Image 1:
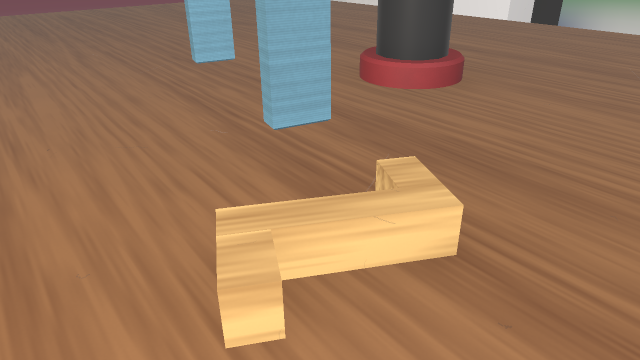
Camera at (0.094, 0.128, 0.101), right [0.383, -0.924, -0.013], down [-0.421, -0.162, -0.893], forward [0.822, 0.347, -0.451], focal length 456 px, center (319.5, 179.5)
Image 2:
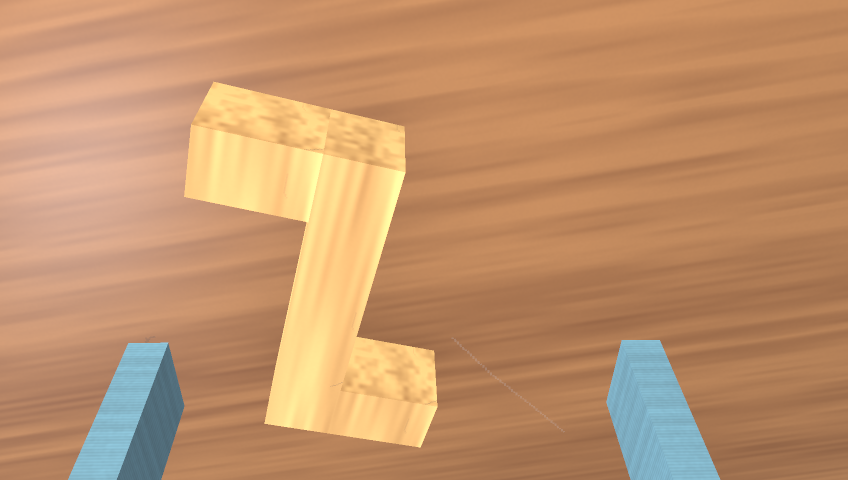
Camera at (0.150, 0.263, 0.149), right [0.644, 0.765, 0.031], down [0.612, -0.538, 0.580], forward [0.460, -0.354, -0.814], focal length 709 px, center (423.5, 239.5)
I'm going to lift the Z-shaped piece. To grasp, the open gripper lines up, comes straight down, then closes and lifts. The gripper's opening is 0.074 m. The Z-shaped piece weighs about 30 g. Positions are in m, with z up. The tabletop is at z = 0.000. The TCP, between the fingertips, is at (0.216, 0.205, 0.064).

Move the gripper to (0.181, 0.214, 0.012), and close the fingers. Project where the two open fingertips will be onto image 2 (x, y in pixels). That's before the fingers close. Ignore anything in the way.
(130, 70) and (498, 73)

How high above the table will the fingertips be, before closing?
0.012 m

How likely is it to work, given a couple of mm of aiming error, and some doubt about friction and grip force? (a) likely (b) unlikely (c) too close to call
b

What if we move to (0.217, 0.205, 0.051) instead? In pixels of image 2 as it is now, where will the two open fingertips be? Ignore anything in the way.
(199, 327) and (599, 325)

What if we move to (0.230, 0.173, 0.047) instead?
(155, 421) and (503, 418)

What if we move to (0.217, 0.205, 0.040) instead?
(208, 286) and (584, 285)
